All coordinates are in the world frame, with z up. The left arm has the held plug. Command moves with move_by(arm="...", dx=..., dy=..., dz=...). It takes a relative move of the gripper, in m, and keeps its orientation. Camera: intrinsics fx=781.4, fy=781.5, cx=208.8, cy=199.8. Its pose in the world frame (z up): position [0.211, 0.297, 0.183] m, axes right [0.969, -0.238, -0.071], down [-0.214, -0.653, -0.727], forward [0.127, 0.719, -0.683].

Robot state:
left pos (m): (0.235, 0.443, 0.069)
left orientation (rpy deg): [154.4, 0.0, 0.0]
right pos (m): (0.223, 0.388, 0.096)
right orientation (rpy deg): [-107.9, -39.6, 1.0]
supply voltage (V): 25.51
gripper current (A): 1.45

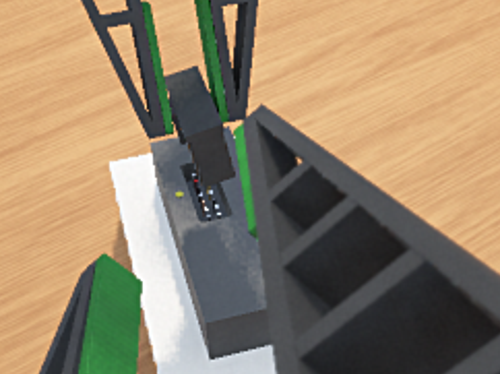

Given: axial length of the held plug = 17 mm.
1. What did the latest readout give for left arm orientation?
[154.4, 0.0, 0.0]

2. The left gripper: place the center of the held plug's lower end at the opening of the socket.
move_by(arm="left", dx=0.000, dy=0.010, dz=-0.021)

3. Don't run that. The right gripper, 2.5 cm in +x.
move_by(arm="right", dx=0.025, dy=0.000, dz=0.000)
